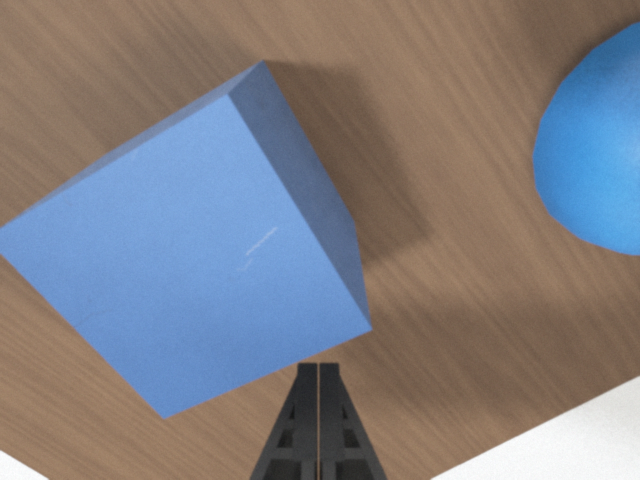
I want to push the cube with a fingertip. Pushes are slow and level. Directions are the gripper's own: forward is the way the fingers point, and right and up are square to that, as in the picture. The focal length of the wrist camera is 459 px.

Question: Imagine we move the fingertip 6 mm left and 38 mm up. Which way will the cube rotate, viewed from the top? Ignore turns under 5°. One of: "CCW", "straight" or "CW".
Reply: CCW

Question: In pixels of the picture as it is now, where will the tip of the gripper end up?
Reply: (293, 259)

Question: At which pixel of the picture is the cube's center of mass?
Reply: (216, 227)

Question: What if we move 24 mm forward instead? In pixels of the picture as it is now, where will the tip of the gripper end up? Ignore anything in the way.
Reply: (318, 324)

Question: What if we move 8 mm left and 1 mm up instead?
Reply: (290, 371)

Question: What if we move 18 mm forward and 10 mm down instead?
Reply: (318, 358)
